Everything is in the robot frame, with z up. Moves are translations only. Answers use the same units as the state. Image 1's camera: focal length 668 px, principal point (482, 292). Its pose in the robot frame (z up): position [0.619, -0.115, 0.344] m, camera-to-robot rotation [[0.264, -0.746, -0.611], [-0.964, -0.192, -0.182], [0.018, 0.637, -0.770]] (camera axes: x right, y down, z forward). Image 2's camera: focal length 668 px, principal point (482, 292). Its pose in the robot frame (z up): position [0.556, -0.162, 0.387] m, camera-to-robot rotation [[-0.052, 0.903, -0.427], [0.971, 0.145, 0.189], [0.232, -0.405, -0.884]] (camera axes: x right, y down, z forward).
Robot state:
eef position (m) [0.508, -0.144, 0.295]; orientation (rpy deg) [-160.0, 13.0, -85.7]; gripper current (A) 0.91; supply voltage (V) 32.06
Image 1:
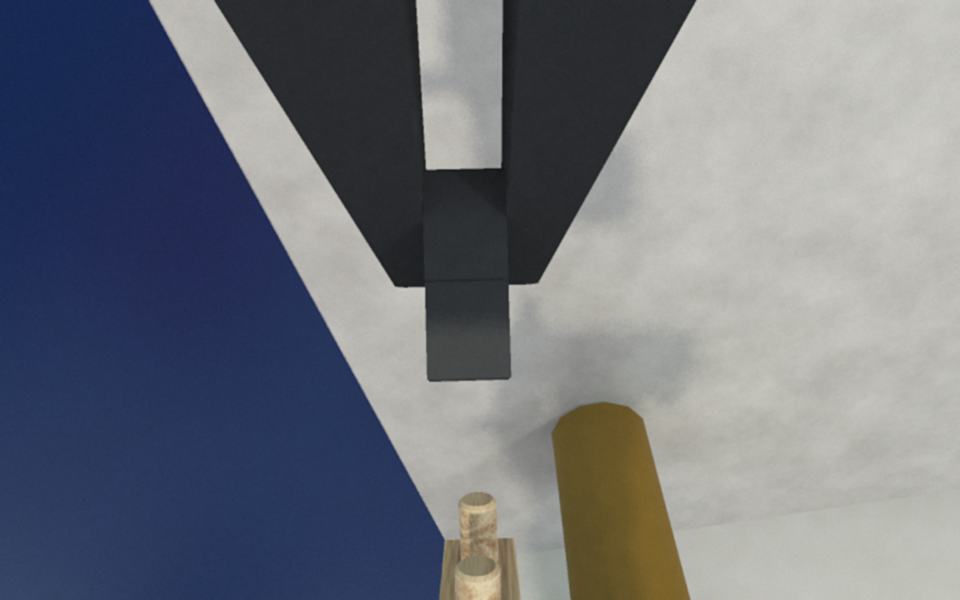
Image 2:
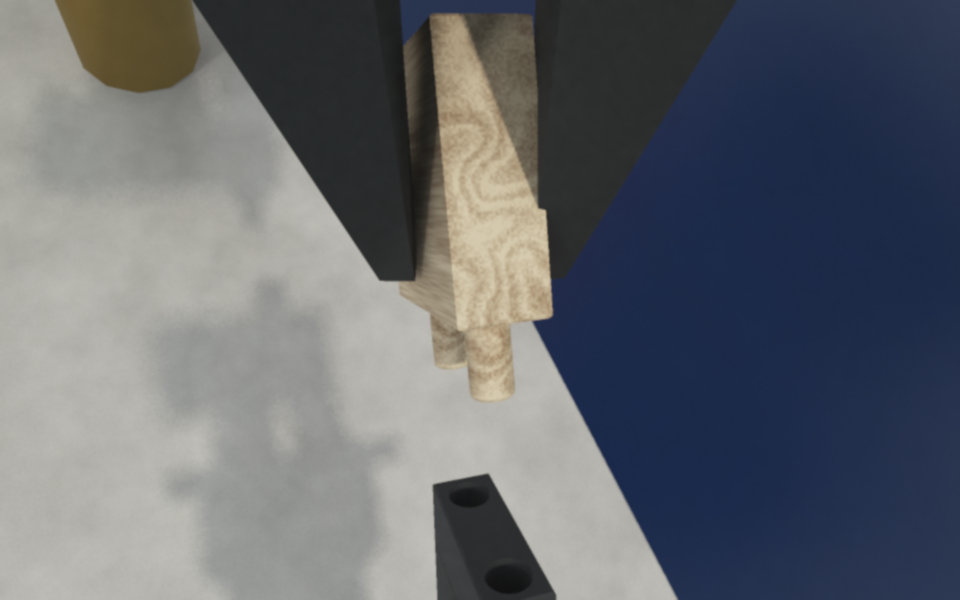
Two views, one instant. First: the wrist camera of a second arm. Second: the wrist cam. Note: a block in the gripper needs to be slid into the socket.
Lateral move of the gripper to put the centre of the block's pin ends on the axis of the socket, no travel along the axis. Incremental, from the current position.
[0.003, 0.002, 0.004]
